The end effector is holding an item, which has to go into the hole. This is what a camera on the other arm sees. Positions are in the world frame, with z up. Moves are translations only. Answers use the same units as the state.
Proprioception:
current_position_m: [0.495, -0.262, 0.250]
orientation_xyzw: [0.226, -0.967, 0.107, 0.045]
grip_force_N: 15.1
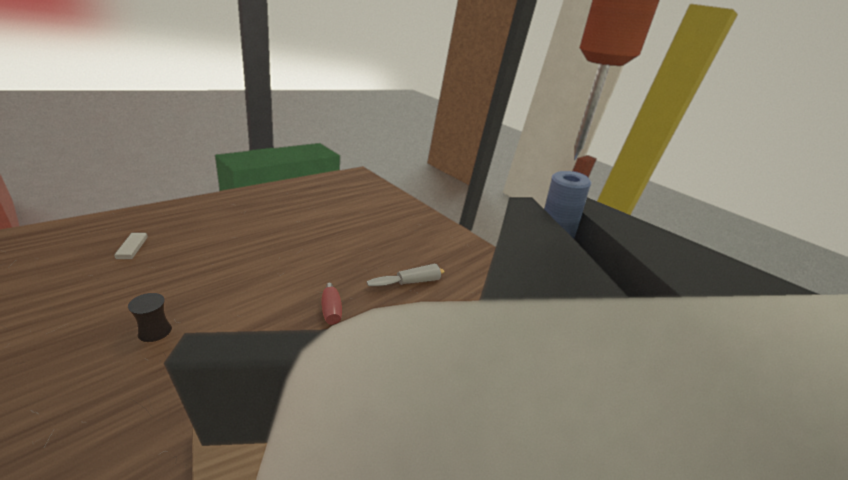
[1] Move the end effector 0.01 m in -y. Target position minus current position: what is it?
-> [0.000, -0.010, 0.000]
